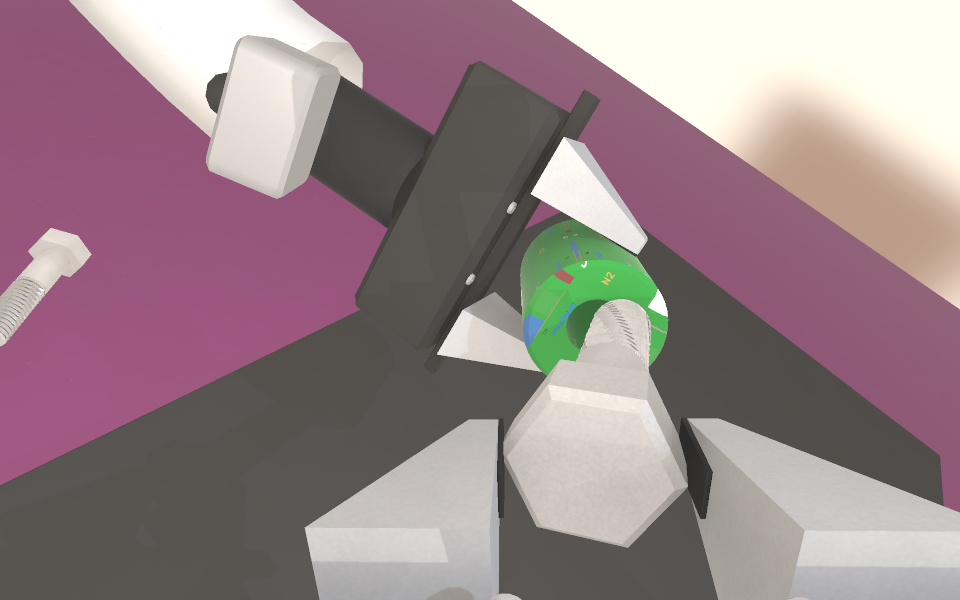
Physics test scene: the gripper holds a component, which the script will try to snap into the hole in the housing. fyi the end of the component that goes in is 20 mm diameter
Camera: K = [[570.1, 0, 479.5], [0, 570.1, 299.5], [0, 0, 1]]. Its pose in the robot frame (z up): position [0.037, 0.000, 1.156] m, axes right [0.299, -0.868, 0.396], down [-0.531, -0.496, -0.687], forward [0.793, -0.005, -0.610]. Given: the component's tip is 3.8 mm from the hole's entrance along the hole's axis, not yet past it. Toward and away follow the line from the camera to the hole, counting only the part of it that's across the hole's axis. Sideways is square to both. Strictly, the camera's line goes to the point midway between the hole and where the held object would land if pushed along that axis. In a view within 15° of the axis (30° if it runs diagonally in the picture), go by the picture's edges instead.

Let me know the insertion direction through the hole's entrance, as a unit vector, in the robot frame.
[0.95, 0.14, -0.29]
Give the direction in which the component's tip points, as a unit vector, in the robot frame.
[0.95, -0.14, -0.28]
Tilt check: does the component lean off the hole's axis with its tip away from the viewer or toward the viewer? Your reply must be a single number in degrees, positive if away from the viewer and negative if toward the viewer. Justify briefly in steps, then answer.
Tip at (621, 325)
50 mm back along its center line: (609, 379)
If it were straight, that would be at (656, 404)
The difference has a component of 34.5 px toward the viewer
At about 3.27 px/mm, that's 34.5 / 3.27 = 10.6 mm
Its back end leans asin(10.6 / 50) = 12° that way, so its tip points away from the viewer
=> 12
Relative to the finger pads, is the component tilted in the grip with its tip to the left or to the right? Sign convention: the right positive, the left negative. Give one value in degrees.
14
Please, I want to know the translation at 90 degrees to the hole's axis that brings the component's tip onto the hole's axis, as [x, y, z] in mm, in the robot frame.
[-2.5, 6.0, -5.4]
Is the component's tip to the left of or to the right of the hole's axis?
right
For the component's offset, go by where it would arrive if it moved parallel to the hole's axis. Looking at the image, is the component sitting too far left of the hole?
No
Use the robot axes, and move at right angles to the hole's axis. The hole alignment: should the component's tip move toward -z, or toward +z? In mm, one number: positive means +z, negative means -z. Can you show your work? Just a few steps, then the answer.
Move to the right ≈ -8.4 mm, along [0.31, -0.62, 0.72]
Move away from the viewer ≈ -1.0 mm, along [-0.08, -0.77, -0.63]
z: -8.4 × 0.72 + -1.0 × -0.63 = -5.4 mm
=> -5.4
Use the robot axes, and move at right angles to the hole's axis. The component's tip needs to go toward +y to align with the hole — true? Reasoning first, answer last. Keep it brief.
Move to the right ≈ -8.4 mm, along [0.31, -0.62, 0.72]
Move away from the viewer ≈ -1.0 mm, along [-0.08, -0.77, -0.63]
y: -8.4 × -0.62 + -1.0 × -0.77 = 6.0 mm
=> yes
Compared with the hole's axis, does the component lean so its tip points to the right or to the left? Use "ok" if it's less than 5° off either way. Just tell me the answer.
right
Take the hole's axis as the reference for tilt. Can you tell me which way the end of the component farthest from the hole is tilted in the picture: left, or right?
Left
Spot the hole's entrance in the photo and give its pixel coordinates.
(595, 326)
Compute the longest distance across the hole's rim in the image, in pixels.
60 px
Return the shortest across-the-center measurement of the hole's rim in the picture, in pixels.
53 px
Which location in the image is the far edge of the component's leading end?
(629, 349)
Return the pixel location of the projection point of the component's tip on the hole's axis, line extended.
(597, 331)
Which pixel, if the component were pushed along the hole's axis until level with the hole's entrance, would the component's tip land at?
(619, 321)
